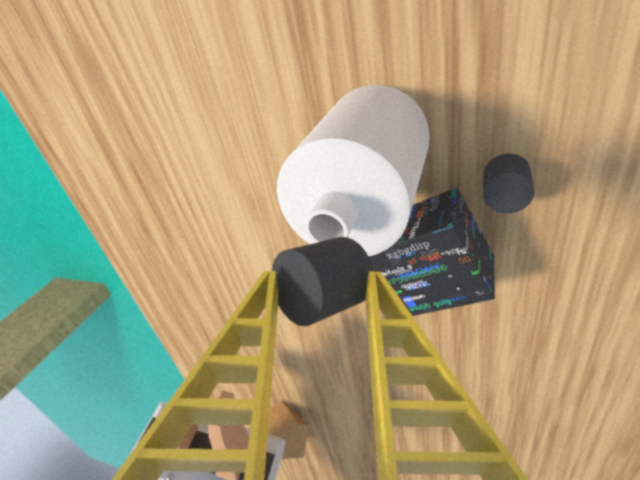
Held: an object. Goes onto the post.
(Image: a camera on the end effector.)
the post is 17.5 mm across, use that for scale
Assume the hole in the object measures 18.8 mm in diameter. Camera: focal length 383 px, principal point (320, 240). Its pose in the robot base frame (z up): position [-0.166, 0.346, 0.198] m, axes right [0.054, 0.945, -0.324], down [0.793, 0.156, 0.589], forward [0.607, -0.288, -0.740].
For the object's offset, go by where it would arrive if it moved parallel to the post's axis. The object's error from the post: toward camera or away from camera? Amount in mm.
Toward camera, 8.5 mm.
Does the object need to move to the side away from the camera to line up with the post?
Yes
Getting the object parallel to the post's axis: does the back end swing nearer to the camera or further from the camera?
further
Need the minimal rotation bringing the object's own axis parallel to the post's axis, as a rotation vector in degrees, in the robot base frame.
[-28, 19, 0]
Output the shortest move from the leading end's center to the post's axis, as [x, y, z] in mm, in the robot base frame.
[3.3, -14.9, 0.0]
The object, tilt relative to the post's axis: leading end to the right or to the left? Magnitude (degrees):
right, 33°
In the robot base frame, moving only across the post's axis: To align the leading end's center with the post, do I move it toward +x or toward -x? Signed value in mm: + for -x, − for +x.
-3.3
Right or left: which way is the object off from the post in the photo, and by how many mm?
Right, 12.7 mm
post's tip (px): (326, 229)
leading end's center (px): (347, 270)
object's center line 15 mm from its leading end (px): (312, 282)
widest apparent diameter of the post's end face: 46 px
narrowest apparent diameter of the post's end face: 35 px
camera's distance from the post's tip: 14.5 cm
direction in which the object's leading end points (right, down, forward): [0.72, -0.17, 0.67]
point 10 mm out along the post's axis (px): (317, 245)
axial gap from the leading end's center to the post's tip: 23.5 mm
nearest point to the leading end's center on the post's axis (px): (304, 269)
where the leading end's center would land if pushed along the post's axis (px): (364, 228)
